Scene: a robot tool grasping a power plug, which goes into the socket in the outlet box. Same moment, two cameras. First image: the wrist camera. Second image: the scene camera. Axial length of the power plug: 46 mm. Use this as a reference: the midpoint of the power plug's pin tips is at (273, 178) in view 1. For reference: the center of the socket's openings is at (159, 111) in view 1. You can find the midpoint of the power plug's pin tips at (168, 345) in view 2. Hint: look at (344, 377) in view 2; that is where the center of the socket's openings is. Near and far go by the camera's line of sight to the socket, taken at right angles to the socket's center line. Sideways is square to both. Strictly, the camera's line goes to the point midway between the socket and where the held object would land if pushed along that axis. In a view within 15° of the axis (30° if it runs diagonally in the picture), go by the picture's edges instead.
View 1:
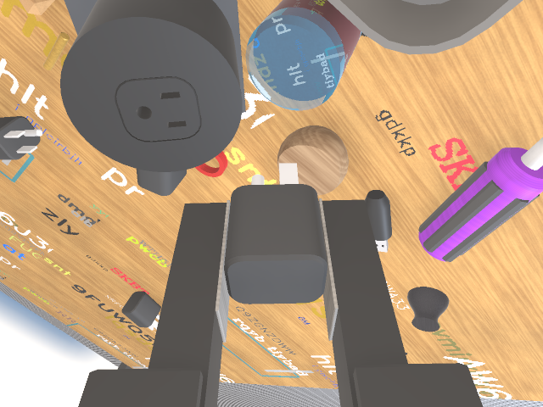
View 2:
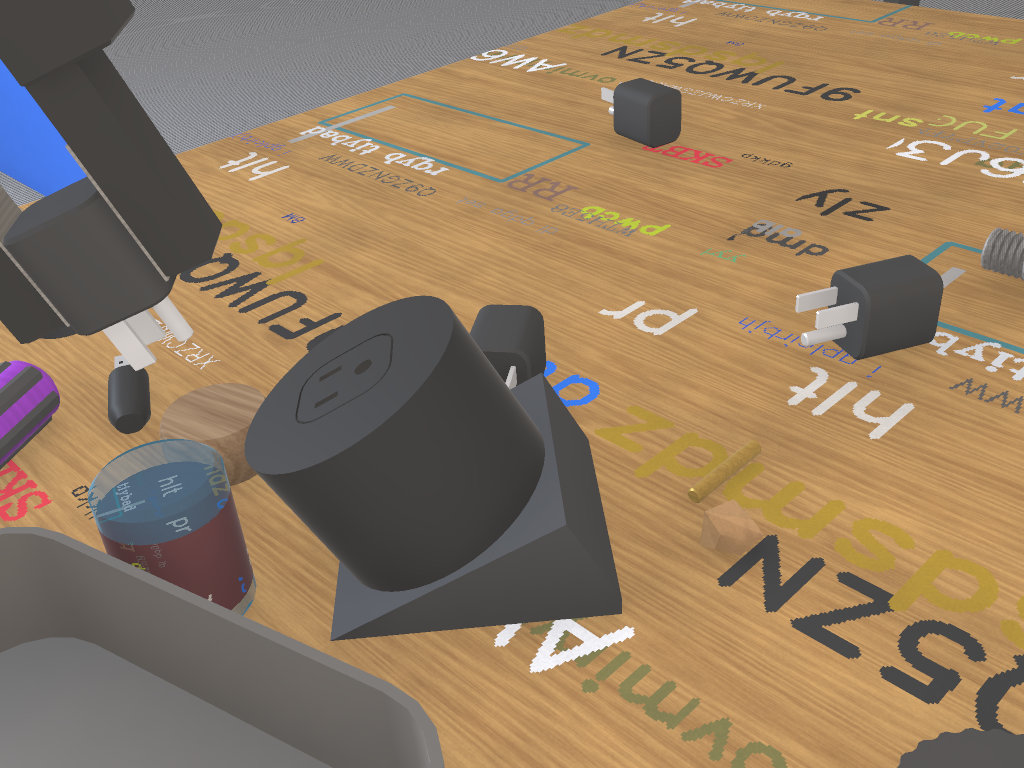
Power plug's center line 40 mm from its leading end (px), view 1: (275, 265)
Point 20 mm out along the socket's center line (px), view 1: (155, 143)
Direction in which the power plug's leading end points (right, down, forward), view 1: [-0.01, -0.70, 0.72]
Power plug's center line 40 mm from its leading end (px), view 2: (73, 223)
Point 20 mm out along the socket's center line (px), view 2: (297, 320)
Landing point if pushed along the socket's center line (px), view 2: (231, 413)
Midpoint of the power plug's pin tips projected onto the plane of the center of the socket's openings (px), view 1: (265, 135)

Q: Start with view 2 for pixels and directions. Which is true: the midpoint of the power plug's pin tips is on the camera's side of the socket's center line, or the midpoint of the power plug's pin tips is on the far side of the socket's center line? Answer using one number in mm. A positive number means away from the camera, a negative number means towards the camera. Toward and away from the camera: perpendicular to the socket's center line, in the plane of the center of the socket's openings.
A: 31.9

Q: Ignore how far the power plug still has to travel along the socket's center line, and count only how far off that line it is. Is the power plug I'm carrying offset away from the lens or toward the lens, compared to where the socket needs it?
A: It's offset away from the lens.

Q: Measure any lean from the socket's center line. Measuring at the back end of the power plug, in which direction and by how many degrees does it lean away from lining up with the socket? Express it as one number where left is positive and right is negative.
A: -5°

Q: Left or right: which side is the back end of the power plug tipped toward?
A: Right

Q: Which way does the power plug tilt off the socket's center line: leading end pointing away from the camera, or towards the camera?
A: Away

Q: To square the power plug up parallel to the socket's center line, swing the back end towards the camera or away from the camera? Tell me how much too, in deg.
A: Away, 5 deg
